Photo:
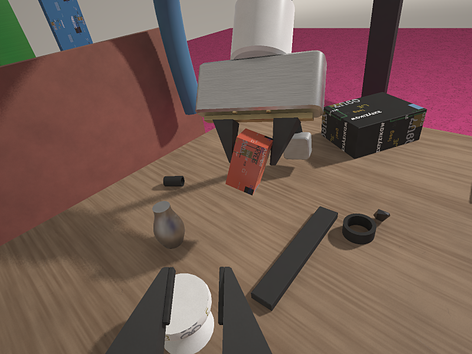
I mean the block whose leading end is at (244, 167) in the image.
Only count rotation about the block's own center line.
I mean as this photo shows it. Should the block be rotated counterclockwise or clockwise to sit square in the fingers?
counterclockwise
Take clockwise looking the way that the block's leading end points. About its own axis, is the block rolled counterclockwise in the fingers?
yes
